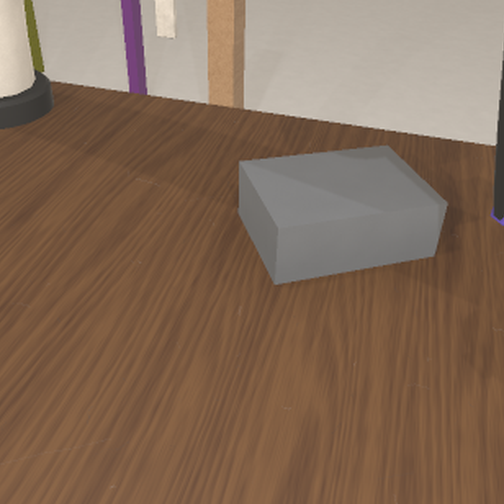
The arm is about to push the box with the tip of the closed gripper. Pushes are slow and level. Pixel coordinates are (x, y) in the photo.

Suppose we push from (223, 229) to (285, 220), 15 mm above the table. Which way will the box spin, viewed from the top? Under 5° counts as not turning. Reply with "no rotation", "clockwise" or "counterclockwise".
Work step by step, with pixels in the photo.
In the photo, it goes mostly right.
The center of mass is at (336, 208). Projected to the push's height, it's at (335, 213).
The push's line passes through the center of mass.
Pushing right, through the center of mass, slides it with almost no turn.
Answer: no rotation
